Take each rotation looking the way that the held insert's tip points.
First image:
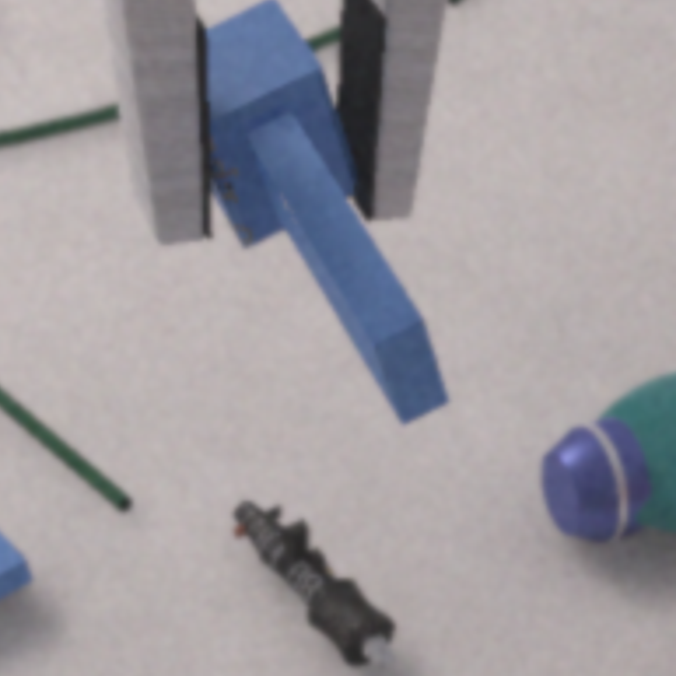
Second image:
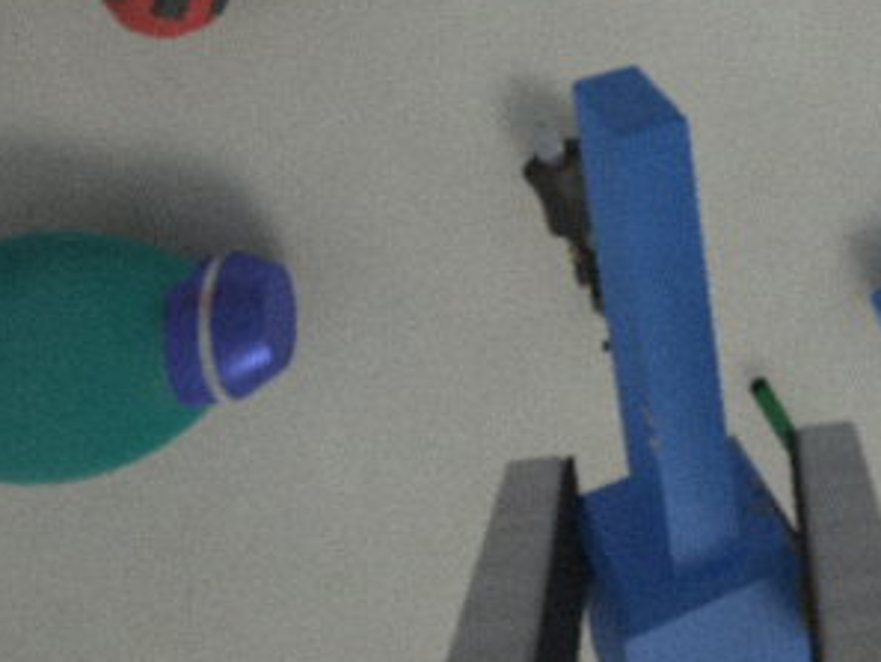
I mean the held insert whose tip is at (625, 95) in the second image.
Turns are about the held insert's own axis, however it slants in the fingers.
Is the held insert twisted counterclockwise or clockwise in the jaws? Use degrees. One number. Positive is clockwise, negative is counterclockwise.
21
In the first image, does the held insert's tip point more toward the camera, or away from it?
toward
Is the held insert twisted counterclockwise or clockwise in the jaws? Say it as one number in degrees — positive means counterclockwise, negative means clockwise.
-21
